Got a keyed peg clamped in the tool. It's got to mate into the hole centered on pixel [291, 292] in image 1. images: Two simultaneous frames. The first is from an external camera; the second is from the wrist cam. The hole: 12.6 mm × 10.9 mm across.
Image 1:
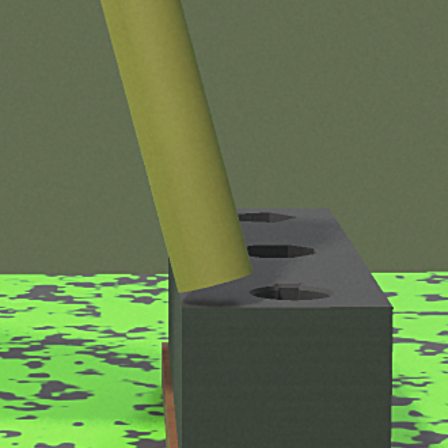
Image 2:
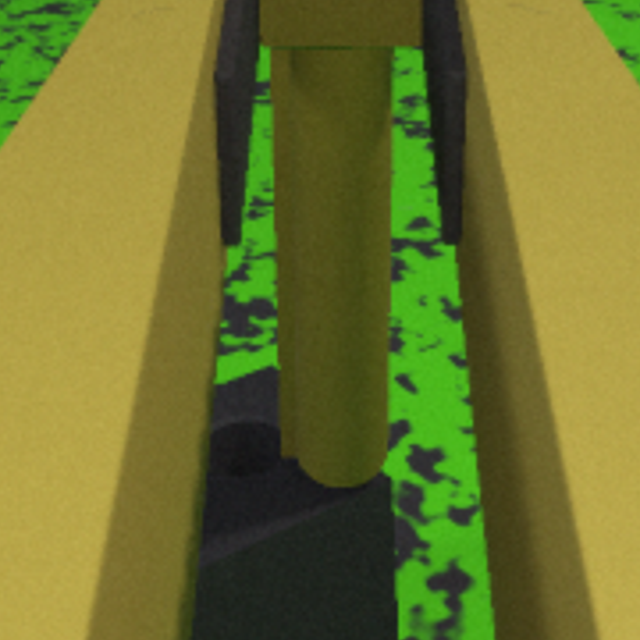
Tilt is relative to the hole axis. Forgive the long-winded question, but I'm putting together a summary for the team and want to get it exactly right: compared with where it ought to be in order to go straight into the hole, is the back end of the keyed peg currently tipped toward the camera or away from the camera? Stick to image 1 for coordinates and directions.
Away

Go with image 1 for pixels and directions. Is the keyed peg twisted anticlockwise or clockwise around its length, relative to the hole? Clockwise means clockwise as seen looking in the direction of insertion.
clockwise

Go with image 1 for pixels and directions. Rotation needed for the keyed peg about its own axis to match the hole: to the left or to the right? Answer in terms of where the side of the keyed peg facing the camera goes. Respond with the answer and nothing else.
right

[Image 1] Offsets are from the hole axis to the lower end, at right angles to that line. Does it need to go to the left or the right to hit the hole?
right

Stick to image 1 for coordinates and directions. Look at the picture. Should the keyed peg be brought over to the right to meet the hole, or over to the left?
right

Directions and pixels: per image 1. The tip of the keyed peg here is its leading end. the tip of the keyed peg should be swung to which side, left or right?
left

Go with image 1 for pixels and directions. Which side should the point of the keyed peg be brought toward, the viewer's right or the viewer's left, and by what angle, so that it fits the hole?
The viewer's left, 15.1°

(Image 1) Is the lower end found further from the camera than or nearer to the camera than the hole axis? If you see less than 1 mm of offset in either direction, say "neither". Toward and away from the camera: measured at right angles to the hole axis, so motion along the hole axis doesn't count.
nearer
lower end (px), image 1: [215, 282]
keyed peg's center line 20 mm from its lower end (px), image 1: [178, 142]
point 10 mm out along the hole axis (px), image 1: [292, 222]
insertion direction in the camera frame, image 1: [0.01, 0.99, 0.15]
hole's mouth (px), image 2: [242, 444]
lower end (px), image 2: [342, 446]
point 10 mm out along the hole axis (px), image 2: [237, 365]
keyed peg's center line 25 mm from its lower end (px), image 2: [341, 276]
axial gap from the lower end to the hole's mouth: 2.8 mm
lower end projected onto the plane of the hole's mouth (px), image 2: [343, 469]
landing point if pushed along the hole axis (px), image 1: [215, 302]

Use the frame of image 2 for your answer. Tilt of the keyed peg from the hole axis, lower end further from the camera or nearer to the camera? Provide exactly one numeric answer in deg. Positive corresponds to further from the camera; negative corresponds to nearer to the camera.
16.2

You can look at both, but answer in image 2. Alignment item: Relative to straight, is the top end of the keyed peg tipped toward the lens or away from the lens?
The top end is tipped 16.2° toward the lens.
